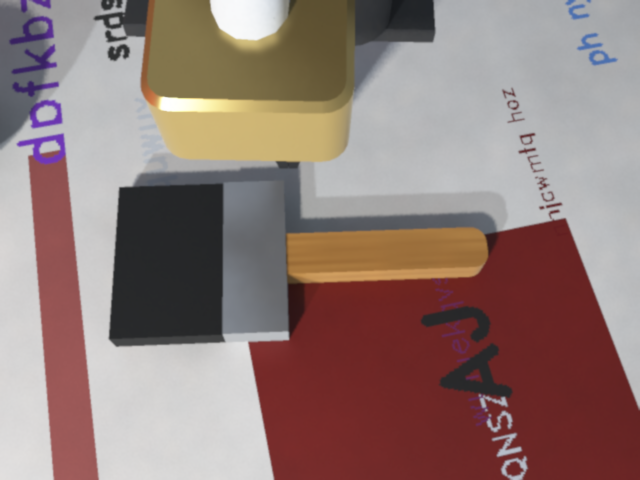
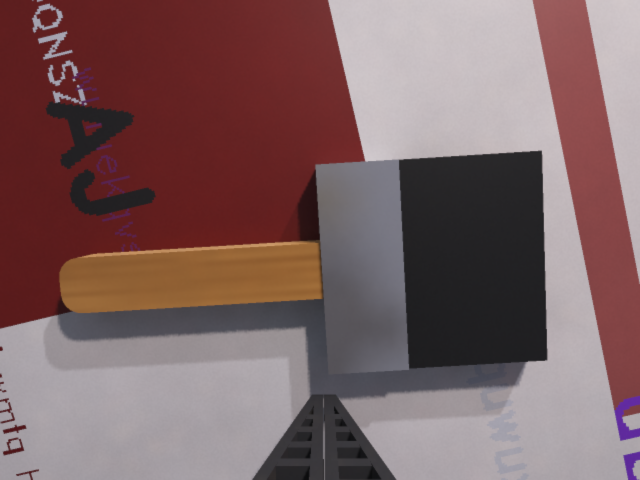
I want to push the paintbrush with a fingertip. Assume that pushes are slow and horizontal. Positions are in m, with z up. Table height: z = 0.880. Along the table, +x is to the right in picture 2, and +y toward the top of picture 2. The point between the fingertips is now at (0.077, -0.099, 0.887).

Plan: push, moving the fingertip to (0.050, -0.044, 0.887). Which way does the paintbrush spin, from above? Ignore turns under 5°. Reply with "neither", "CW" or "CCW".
CW

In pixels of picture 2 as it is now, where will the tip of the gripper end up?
(241, 236)

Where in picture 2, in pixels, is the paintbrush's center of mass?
(356, 266)

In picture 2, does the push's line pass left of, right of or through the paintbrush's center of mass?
Left of it

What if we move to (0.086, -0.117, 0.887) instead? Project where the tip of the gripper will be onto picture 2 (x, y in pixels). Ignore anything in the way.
(348, 452)

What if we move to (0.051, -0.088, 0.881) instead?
(246, 362)
